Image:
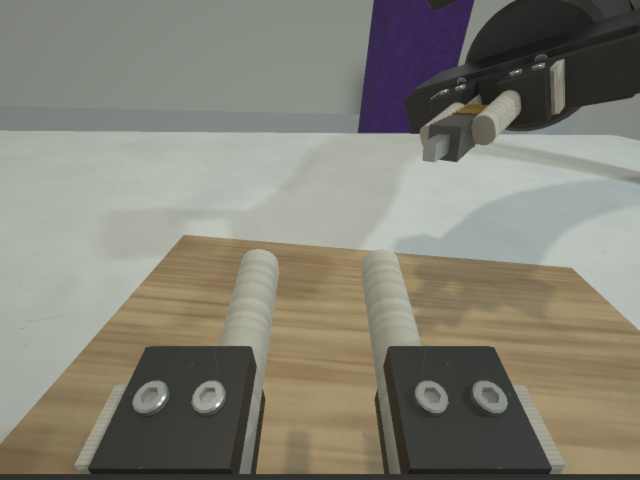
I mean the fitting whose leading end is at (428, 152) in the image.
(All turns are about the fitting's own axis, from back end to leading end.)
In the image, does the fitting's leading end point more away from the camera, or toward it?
Toward
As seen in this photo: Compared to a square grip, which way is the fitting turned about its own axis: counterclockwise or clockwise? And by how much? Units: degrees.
Clockwise, 14°
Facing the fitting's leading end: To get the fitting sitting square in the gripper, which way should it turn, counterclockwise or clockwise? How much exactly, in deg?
Counterclockwise, 14°
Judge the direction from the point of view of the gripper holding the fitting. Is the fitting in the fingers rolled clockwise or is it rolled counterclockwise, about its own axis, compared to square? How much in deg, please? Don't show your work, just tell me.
Counterclockwise, 14°
